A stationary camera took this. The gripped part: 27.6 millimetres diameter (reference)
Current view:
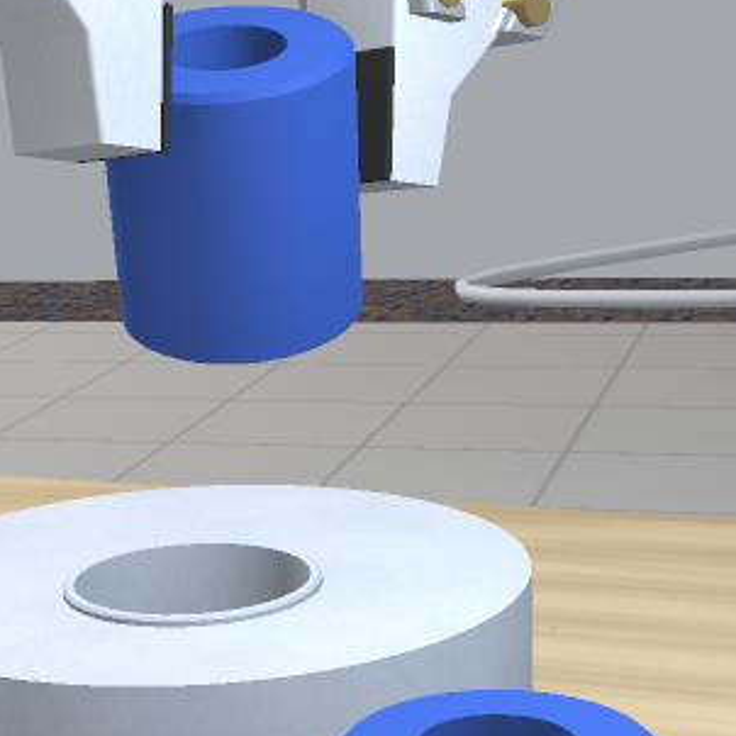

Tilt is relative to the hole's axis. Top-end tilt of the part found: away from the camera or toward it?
The top end is tilted 18° toward the camera.
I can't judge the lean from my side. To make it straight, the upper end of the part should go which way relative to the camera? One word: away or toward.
away
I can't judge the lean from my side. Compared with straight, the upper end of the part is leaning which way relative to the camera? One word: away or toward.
toward
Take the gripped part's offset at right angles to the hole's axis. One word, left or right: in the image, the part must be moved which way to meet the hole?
left
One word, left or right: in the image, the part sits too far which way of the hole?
right
